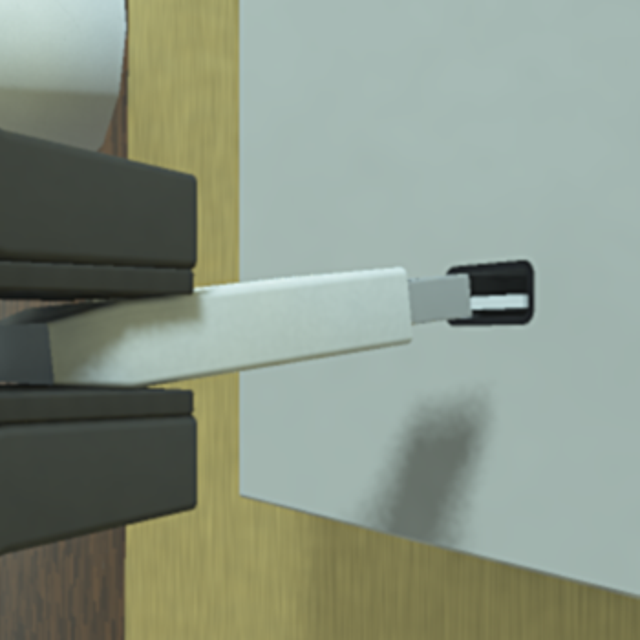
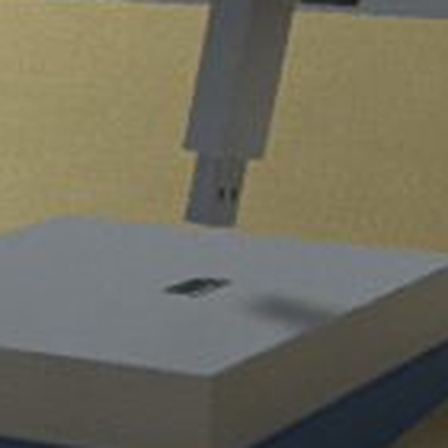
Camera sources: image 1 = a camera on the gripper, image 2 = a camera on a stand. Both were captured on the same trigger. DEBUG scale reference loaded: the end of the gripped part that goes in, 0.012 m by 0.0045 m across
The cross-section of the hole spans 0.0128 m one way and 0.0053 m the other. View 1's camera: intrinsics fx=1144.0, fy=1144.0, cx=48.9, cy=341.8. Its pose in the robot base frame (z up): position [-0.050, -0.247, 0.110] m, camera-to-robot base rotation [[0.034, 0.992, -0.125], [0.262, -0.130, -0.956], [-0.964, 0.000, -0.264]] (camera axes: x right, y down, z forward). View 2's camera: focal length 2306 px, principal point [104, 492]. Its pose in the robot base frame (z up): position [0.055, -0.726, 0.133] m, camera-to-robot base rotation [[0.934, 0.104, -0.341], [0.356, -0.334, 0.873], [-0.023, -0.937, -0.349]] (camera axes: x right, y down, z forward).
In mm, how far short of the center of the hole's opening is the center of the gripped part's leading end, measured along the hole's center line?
10.5 mm
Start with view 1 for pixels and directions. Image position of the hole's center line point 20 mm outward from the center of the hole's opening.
[339, 291]
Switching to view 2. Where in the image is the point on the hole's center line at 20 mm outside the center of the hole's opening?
[200, 171]
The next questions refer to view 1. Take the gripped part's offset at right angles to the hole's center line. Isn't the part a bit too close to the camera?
Yes
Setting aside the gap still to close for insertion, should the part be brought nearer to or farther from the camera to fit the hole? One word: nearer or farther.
farther
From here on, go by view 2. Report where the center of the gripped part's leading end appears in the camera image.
[209, 224]
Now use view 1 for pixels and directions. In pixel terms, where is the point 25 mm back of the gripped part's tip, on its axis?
[248, 322]
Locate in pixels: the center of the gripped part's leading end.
[428, 297]
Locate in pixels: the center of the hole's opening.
[487, 294]
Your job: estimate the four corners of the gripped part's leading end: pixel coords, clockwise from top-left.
[386, 280], [469, 273], [473, 316], [389, 319]
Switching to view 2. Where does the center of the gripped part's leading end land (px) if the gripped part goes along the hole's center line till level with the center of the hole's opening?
[207, 284]
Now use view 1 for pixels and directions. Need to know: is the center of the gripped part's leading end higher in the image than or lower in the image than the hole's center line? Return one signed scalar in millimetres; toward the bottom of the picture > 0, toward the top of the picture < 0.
0.4
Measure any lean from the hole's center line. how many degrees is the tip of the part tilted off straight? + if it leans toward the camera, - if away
-9°
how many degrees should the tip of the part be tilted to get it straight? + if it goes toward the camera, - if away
+9°
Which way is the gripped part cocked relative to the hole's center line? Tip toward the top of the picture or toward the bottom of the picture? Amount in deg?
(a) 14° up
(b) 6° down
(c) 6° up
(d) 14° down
c
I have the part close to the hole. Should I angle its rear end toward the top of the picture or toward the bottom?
Top
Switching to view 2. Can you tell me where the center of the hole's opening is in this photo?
[197, 286]
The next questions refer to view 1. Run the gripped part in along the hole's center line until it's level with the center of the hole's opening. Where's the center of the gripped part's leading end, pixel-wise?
[505, 298]
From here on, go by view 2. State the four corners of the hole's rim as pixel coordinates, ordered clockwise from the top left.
[167, 291], [200, 278], [227, 282], [194, 294]
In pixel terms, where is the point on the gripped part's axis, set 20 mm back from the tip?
[232, 109]
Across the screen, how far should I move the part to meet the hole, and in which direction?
1.8 mm to the left
